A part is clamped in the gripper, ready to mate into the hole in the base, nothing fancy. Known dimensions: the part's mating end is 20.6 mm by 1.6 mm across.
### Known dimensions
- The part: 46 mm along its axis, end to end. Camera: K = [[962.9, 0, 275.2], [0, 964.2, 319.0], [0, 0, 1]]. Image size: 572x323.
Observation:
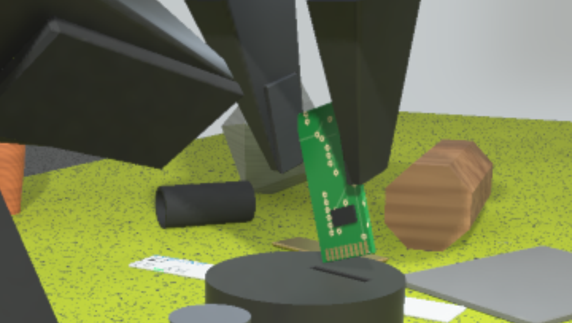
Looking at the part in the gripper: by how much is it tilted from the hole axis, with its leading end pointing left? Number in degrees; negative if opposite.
-12.6

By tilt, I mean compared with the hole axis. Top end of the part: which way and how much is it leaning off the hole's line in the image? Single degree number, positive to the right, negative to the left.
-12.6°

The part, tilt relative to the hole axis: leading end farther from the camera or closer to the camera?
closer

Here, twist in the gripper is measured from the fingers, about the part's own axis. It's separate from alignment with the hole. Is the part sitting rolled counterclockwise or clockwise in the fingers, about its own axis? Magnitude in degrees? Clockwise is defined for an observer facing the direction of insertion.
clockwise, 2.9°

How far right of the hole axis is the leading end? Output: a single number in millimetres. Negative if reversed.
3
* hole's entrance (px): (338, 273)
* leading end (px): (348, 258)
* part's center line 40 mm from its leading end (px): (324, 125)
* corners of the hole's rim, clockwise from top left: (308, 267), (314, 265), (370, 279), (364, 281)
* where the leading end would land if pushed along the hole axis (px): (348, 272)
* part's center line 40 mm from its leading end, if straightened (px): (353, 122)
